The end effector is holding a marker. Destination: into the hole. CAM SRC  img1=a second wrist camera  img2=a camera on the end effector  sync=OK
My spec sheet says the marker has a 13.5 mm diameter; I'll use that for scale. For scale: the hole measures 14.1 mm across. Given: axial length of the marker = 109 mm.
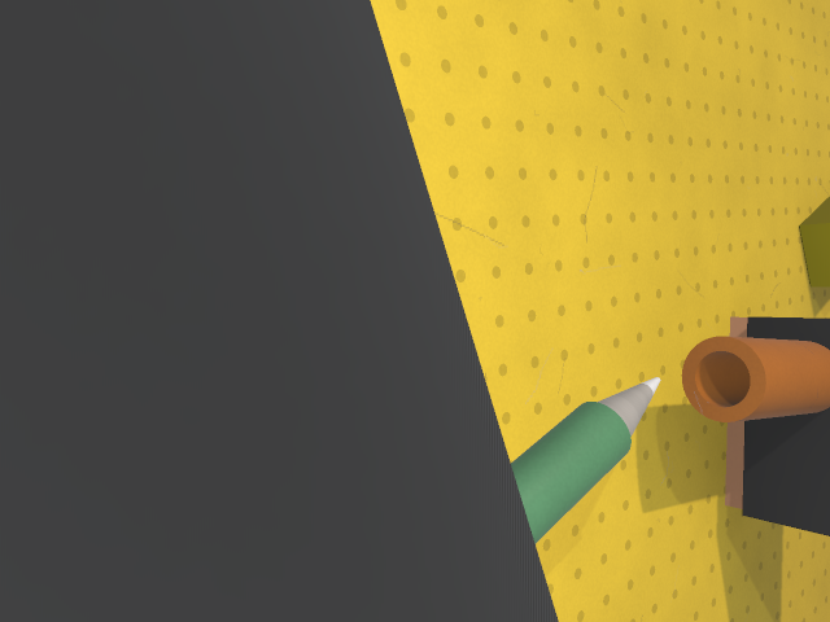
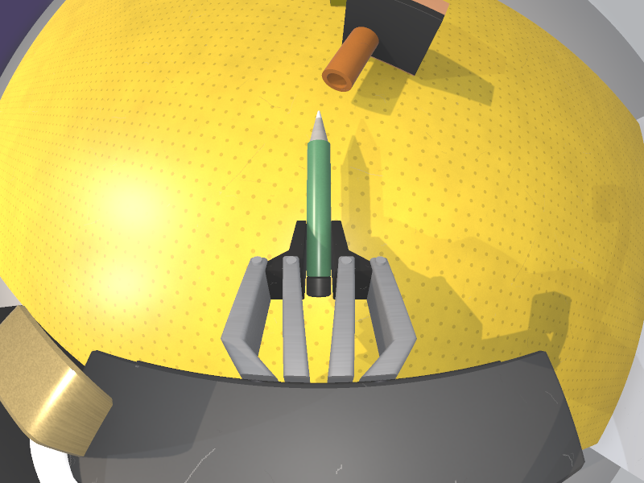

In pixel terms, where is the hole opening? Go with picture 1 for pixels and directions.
(721, 379)
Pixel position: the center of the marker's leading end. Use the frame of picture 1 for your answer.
(657, 379)
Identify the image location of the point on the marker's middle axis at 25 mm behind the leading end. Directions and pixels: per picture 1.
(597, 434)
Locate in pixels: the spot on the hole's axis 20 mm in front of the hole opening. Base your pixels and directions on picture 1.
(680, 380)
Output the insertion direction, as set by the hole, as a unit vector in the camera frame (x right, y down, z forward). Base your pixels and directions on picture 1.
[0.77, 0.07, 0.64]
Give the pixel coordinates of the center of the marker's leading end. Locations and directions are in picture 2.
(318, 111)
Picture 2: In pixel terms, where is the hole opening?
(336, 80)
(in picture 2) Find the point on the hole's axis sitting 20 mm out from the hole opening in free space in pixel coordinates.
(323, 102)
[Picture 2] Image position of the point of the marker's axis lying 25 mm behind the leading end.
(318, 147)
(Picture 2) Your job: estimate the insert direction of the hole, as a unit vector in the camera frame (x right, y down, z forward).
[0.44, -0.89, 0.07]
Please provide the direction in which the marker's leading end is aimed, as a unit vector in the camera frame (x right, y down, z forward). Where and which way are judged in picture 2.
[0.00, -1.00, 0.08]
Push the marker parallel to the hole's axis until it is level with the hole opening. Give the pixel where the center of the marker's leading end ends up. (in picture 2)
(336, 82)
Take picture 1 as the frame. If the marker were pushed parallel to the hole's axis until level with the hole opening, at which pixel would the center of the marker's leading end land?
(713, 378)
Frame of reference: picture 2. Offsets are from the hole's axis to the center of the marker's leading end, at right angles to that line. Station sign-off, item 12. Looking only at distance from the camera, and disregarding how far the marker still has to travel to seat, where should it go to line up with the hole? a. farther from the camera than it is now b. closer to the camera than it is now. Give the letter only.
b
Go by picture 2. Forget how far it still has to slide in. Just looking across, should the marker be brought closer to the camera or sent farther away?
closer
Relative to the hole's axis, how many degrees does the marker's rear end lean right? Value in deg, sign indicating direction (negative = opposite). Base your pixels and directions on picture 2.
25
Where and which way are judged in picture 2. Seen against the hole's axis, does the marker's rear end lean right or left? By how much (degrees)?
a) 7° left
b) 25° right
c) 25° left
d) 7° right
b
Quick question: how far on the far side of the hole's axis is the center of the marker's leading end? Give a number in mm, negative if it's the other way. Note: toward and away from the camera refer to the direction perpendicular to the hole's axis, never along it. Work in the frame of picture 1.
2.2
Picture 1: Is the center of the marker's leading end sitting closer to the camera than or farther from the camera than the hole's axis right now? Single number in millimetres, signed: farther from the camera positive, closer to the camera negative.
2.2
